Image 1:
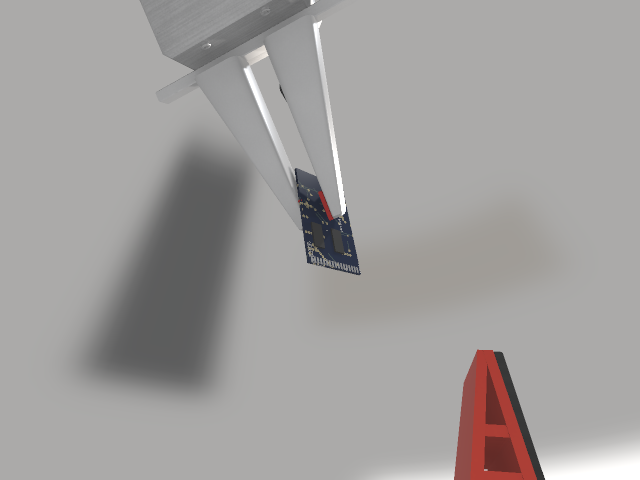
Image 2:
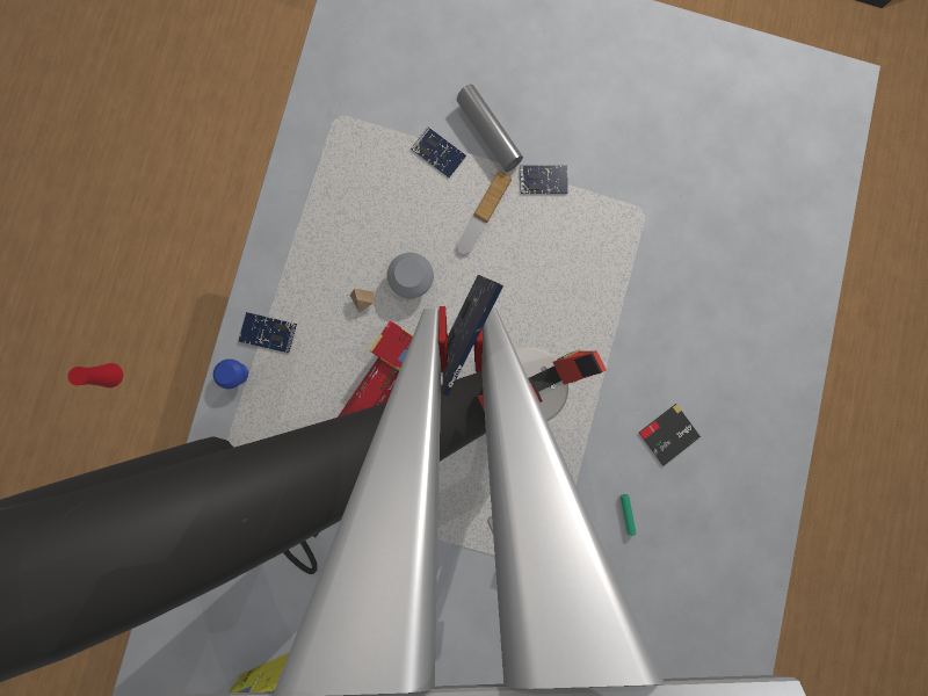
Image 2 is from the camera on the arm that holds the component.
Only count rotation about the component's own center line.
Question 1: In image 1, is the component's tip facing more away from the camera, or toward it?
toward
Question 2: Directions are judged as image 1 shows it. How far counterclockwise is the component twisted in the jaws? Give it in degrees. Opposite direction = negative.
27.5
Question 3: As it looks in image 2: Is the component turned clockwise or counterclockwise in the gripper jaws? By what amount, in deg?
27.5° clockwise
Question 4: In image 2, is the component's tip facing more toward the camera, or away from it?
away
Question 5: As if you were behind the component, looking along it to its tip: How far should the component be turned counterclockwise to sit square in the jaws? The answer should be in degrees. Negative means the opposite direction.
27.5
